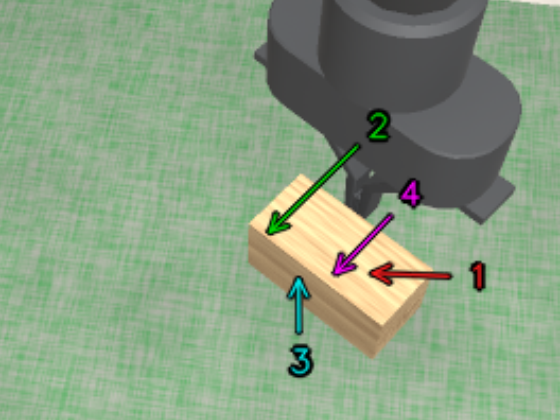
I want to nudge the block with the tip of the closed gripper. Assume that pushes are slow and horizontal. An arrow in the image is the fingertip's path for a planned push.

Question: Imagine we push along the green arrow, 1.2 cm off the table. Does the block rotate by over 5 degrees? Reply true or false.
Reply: true
